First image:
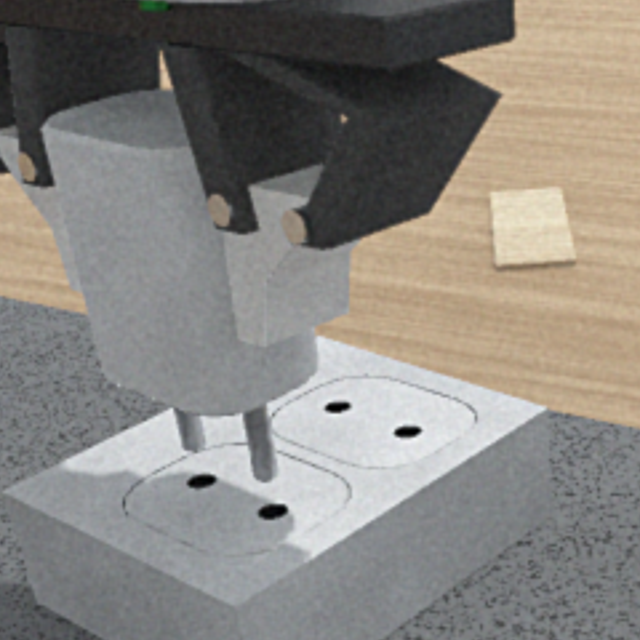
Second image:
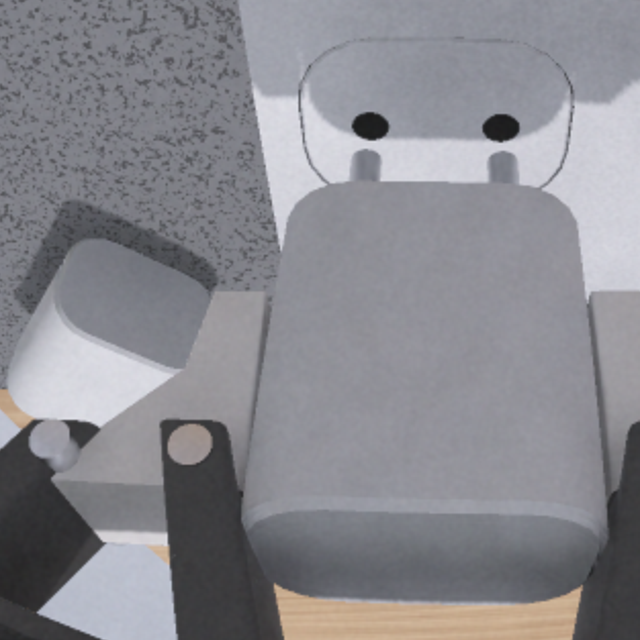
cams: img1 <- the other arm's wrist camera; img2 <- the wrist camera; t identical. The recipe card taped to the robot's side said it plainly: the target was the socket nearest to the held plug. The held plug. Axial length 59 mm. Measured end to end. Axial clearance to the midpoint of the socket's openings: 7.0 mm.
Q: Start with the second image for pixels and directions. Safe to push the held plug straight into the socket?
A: Yes. It's lined up and straight, so guide it straight in.
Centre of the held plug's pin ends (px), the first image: (230,462)
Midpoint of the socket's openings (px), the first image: (236,495)
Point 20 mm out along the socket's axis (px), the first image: (216,395)
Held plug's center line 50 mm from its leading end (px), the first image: (173,179)
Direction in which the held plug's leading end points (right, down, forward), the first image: [0.04, 0.83, 0.56]
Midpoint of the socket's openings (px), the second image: (435,127)
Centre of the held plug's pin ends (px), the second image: (434,158)
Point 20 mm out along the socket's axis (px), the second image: (433,226)
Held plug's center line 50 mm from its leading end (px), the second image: (425,481)
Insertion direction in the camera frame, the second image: [0.03, -0.77, 0.64]
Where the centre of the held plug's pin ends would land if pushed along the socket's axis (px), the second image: (435,126)
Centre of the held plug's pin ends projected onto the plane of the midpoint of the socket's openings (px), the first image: (236,496)
